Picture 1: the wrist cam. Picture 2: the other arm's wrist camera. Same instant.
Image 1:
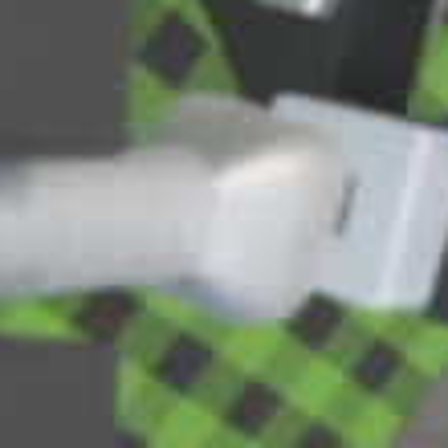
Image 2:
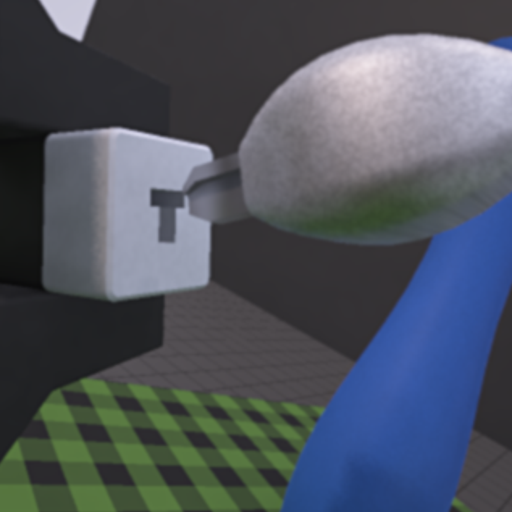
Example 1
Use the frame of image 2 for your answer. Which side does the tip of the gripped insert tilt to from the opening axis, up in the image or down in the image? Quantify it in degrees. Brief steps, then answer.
Tip at [191, 202]
20 mm back along its center line: [418, 140]
If it were straight, that would be at [422, 205]
The difference has a component of 65.5 px up in the image
At about 14.53 px/mm, that's 65.5 / 14.53 = 4.5 mm
Its rear end leans asin(4.5 / 20) = 13° that way, so its tip points down in the image
Answer: down, 13°

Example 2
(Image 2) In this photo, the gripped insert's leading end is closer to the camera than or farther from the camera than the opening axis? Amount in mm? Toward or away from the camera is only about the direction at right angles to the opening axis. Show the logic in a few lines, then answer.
Image 2: tip at [191, 202], opening at [167, 216]
Image 1: tip at [319, 200], opening at [325, 199]
Let g be the gap along the axis, d the offset away from image 2's camera, and s the offset downward in image 2
s ≈ -1.3 mm
In image 2 it looks 2.1 mm out along the axis: 0.77 g + 0.64 d + 0.01 s = 2.1
In image 1 it looks 0.1 mm across the axis (down is positive): 0.98 d - 0.18 s = 0.1
Solving: g = 2.9 mm, d = -0.1 mm
Answer: closer, 0.1 mm
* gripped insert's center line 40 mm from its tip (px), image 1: [54, 223]
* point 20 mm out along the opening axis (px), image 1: [168, 190]
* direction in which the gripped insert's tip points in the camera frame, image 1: [0.39, -0.09, 0.92]
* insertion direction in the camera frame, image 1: [0.58, -0.02, 0.81]
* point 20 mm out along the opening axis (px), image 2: [381, 223]
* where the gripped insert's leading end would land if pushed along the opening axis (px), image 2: [167, 202]
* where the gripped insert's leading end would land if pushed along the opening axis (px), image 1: [339, 201]

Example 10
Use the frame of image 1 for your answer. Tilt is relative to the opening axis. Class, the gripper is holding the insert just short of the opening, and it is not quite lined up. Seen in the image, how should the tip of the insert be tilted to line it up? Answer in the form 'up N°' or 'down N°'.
down 3°

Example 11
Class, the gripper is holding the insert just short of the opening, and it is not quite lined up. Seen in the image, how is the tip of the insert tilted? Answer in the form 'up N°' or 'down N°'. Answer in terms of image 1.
up 3°
